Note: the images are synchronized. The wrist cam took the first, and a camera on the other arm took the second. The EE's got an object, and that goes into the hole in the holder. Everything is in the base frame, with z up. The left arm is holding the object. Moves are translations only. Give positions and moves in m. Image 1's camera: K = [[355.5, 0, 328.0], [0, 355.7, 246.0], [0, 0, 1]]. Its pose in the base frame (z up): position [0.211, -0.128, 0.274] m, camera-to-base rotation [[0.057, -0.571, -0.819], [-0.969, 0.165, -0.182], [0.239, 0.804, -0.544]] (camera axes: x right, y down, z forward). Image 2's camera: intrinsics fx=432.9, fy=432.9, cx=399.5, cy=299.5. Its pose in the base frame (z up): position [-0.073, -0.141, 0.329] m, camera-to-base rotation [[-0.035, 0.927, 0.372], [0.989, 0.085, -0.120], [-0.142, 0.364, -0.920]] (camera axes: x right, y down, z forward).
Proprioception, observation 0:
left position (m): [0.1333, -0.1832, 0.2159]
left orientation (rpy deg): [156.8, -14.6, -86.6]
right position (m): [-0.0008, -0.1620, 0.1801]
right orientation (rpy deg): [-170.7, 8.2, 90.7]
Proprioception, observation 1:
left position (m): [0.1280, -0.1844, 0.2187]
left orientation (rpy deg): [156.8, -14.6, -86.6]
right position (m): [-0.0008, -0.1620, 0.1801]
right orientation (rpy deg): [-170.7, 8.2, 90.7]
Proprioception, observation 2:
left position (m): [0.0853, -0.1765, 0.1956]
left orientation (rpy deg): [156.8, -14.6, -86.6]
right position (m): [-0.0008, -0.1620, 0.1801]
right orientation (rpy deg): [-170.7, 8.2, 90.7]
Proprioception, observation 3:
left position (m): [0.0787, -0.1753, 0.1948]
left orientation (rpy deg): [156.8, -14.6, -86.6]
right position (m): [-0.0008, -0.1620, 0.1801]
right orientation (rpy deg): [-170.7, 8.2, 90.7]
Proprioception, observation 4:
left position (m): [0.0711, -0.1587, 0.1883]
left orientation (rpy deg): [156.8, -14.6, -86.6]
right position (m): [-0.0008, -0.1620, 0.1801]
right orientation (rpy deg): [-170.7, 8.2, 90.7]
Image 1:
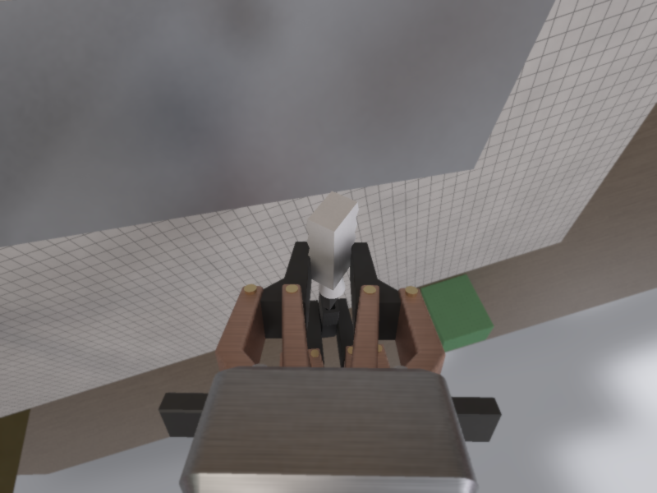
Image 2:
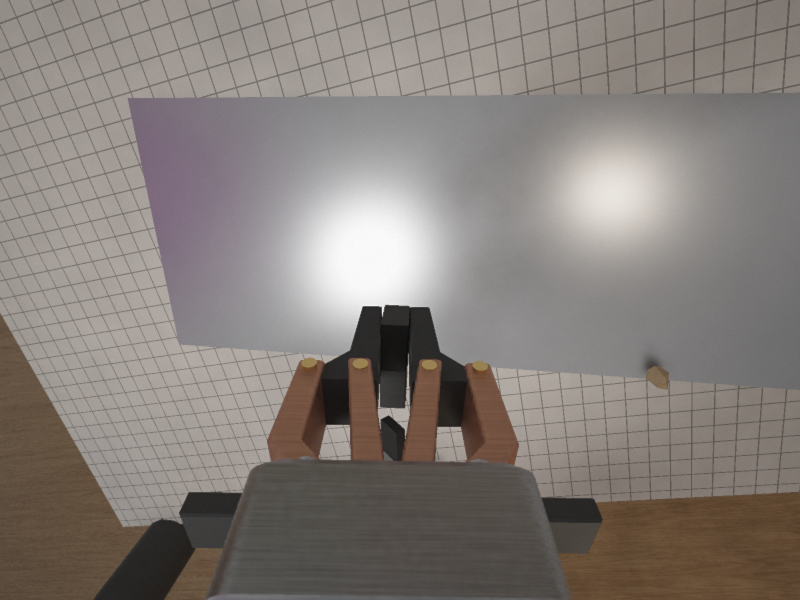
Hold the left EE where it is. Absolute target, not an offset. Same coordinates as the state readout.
[0.0711, -0.1587, 0.1883]
